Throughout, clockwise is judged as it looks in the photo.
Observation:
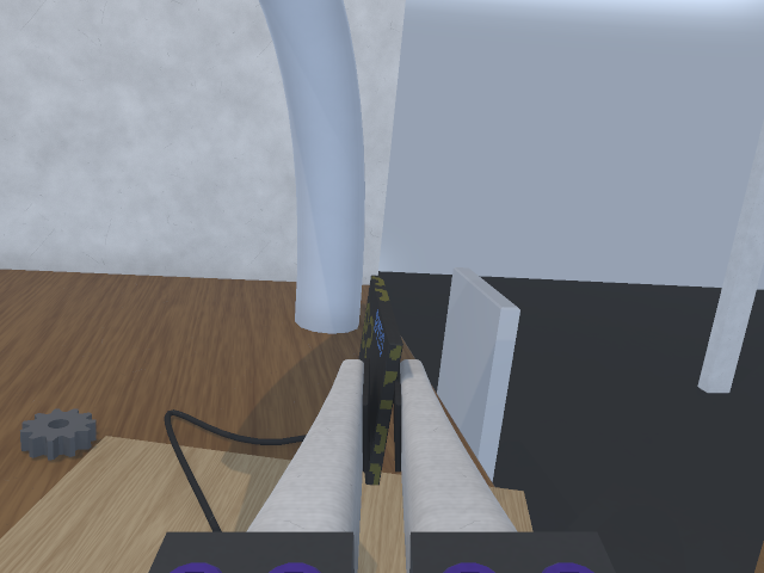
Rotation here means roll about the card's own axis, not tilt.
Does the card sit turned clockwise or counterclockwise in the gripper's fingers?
Clockwise
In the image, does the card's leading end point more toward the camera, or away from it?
Away
